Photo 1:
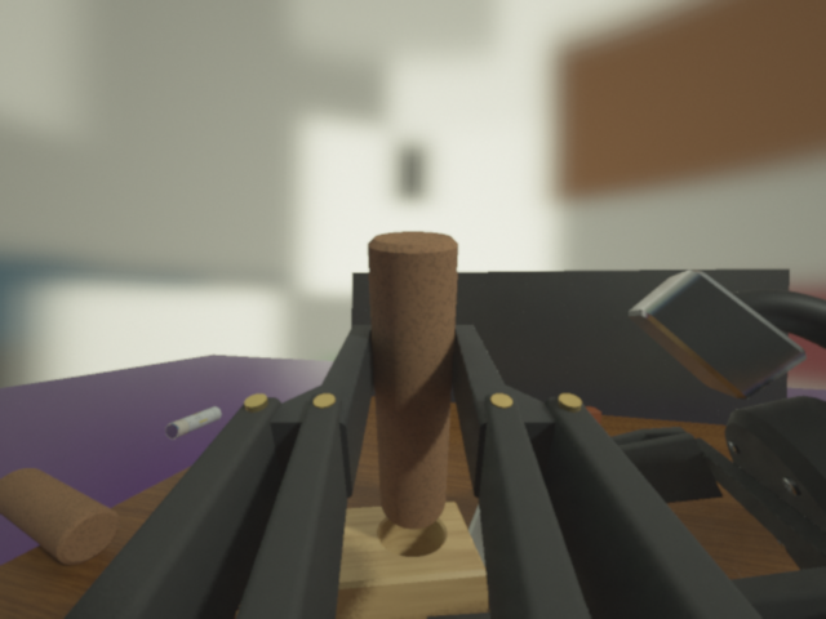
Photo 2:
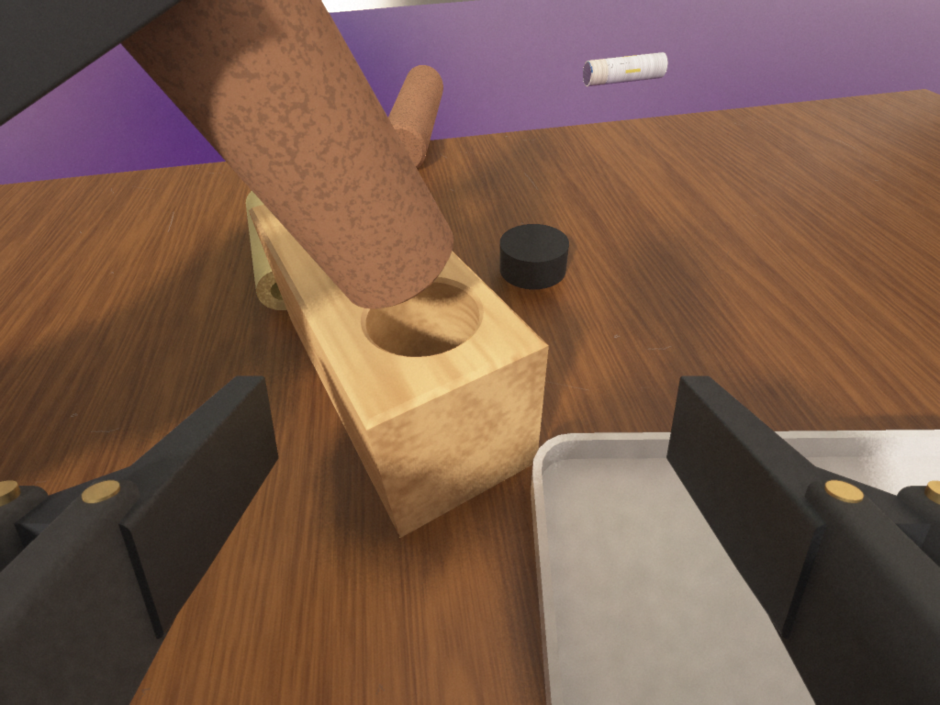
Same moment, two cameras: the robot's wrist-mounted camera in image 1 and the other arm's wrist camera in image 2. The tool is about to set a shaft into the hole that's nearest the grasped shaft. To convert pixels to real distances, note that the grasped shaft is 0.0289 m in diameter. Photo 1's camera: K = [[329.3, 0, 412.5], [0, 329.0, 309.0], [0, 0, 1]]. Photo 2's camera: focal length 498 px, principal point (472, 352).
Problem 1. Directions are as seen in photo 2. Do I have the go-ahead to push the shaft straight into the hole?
No. Swing the shaft's rear end 22 degrees to the right and 4 degrees further from the camera, pivoting on its bottom. Move the shaft 3.4 mm to the right and 0.9 mm further from the camera. Then guide it straight in.
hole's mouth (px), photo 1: (412, 530)
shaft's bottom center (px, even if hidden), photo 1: (413, 500)
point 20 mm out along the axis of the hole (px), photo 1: (412, 487)
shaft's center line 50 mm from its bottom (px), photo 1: (413, 409)
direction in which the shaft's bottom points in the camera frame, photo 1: [0.00, 0.93, 0.38]
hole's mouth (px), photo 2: (422, 313)
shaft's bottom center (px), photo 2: (401, 266)
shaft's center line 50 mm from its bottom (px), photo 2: (250, 55)
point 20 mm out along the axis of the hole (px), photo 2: (413, 247)
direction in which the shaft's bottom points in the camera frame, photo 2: [0.38, 0.55, 0.74]
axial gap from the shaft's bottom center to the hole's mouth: 16.0 mm
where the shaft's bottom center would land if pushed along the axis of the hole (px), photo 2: (409, 317)
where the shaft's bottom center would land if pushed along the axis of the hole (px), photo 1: (412, 536)
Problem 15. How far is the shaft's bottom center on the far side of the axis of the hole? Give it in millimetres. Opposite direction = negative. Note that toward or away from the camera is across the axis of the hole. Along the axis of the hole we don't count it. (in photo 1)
-3.5
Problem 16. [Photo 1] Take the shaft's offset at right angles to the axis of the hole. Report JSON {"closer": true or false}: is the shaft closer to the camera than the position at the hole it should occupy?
{"closer": true}
